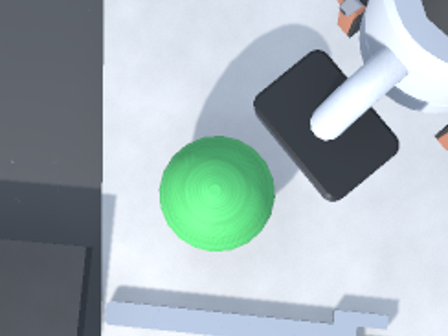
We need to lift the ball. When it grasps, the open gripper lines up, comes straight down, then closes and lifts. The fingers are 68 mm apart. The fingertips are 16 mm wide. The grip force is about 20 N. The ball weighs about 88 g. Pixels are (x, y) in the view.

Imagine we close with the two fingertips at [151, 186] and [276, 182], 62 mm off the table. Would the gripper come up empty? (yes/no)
yes
